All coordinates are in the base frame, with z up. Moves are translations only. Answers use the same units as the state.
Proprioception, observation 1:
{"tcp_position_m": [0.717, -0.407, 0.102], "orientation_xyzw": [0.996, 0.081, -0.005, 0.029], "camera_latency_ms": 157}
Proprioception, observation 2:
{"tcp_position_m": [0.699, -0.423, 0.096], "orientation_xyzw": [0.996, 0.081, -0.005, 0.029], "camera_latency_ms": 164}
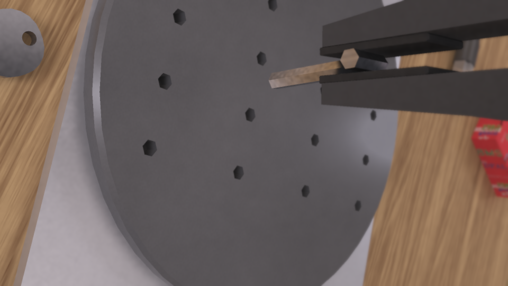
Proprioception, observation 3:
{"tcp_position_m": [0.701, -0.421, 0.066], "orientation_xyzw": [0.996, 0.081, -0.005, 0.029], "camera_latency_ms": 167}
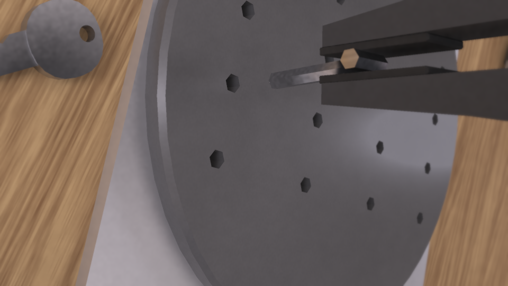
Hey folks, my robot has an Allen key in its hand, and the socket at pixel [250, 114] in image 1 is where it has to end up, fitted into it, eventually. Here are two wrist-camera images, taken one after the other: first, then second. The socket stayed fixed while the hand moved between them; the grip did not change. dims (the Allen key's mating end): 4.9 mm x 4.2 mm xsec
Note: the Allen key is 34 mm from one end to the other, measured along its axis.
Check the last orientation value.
[0.996, 0.081, -0.005, 0.029]
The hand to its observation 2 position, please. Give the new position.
[0.699, -0.423, 0.096]
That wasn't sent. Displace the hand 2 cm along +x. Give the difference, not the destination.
[0.020, 0.000, 0.000]
